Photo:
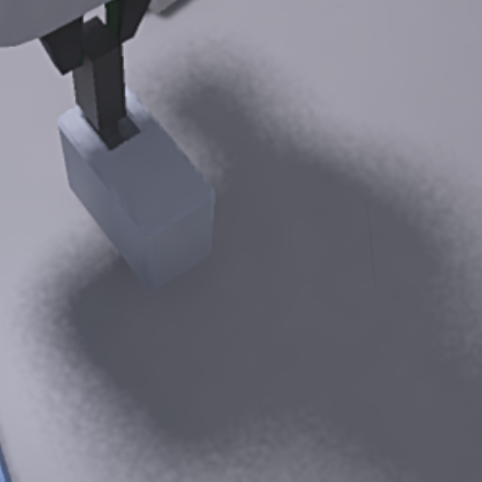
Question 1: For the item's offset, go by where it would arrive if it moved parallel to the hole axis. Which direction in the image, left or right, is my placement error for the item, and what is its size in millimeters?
Left, 4 mm

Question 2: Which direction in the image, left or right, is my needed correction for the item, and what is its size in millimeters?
Right, 4 mm

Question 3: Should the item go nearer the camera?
Yes

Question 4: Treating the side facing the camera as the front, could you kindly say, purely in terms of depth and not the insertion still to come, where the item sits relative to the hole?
Behind it
